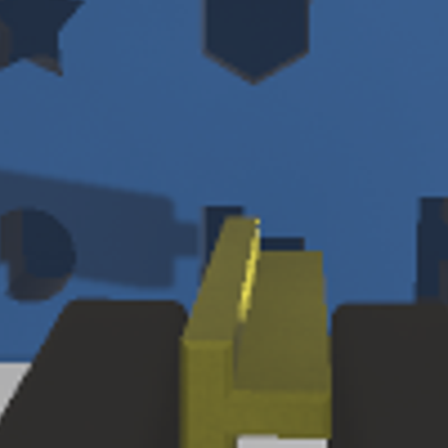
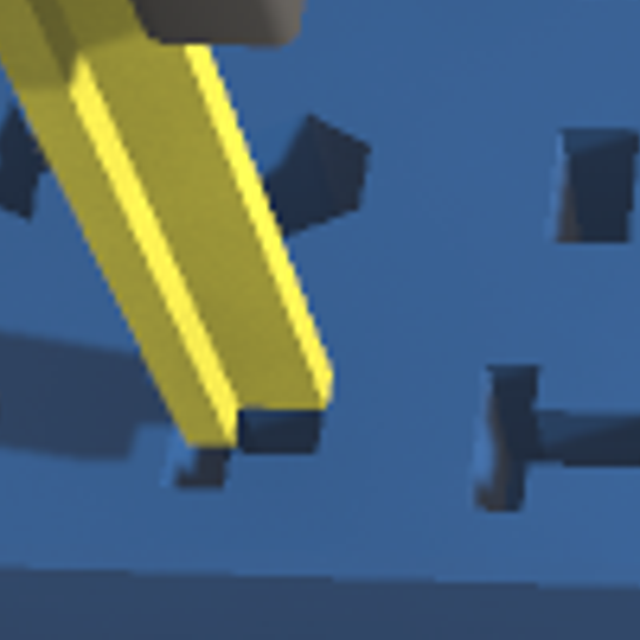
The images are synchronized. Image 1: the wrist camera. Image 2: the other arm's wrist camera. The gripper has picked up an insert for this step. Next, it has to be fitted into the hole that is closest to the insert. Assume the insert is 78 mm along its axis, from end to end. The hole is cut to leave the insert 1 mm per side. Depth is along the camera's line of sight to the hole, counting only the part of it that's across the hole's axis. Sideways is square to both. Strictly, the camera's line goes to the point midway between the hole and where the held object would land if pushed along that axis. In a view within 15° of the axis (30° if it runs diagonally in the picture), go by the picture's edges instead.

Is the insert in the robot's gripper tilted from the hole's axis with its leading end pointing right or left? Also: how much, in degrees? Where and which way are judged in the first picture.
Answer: Right, 1°
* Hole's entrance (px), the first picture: (251, 258)
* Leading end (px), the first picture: (273, 264)
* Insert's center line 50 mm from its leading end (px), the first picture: (264, 345)
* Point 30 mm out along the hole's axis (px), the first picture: (249, 298)
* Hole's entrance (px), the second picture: (247, 427)
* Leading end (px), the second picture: (265, 394)
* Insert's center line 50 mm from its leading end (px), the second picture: (128, 72)
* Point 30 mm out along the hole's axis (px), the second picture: (178, 255)
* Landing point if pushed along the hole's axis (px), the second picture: (277, 427)
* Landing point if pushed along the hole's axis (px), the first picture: (273, 257)
